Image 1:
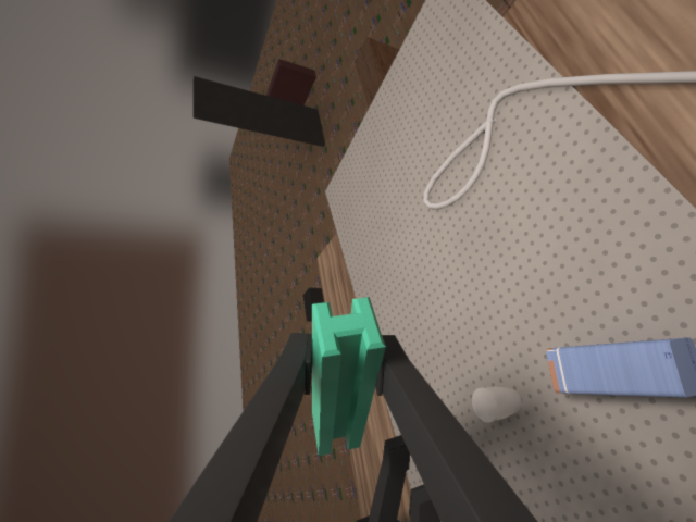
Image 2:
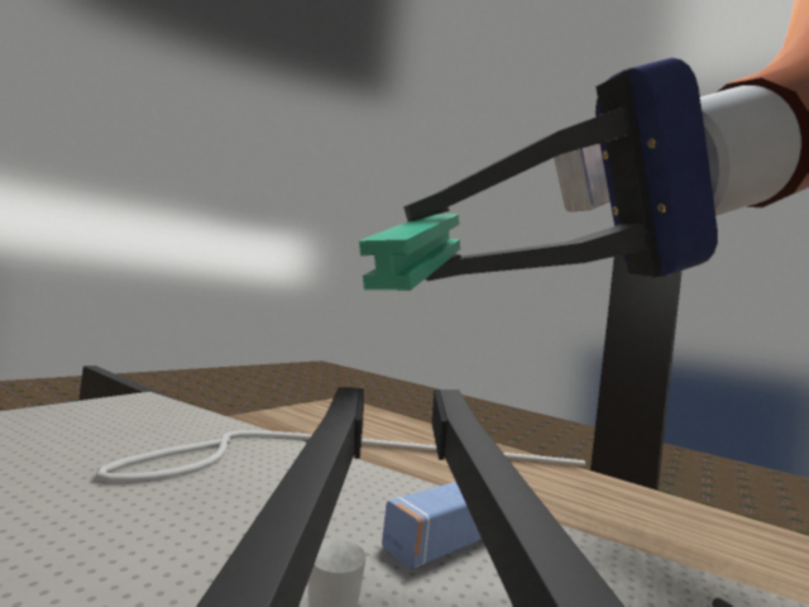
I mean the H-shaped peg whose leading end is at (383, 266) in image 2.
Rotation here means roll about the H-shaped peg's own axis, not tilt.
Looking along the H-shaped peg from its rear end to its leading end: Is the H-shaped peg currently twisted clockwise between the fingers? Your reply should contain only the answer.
no

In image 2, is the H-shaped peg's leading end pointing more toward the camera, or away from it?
toward

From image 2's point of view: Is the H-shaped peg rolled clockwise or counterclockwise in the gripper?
clockwise

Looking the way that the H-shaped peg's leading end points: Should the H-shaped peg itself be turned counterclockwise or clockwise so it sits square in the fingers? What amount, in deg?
clockwise, 11°
